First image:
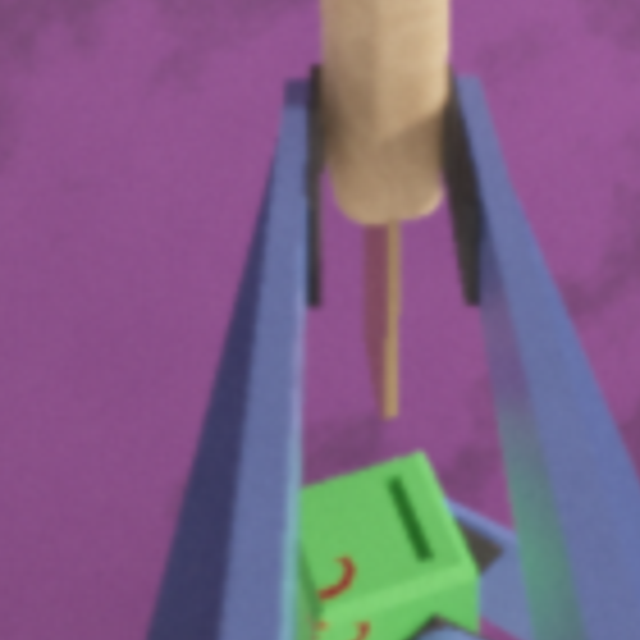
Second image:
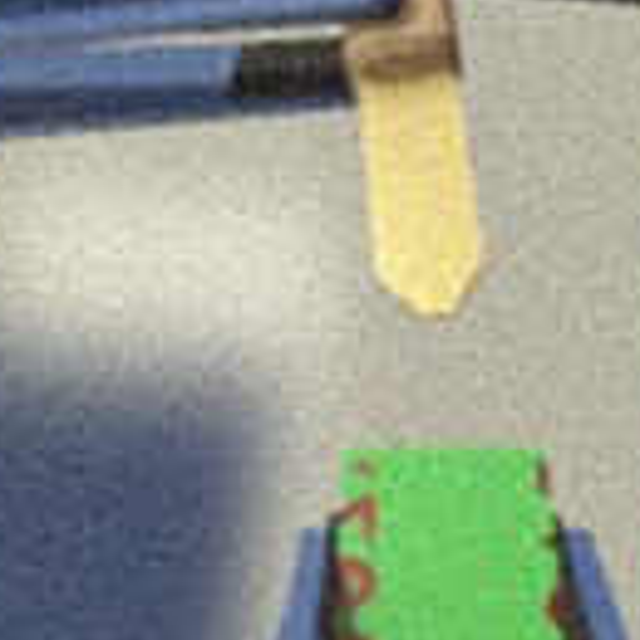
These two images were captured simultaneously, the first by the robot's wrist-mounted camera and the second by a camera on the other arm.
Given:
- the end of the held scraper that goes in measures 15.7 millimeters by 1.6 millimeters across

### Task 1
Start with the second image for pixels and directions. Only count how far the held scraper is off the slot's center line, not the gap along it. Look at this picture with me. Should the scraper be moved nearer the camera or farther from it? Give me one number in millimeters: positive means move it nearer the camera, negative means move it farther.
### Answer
+4.8 mm
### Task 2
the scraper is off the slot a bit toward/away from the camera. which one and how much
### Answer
away, 4.8 mm
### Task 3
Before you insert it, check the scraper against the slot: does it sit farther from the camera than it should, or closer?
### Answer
Farther
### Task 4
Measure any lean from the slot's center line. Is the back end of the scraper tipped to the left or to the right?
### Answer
left
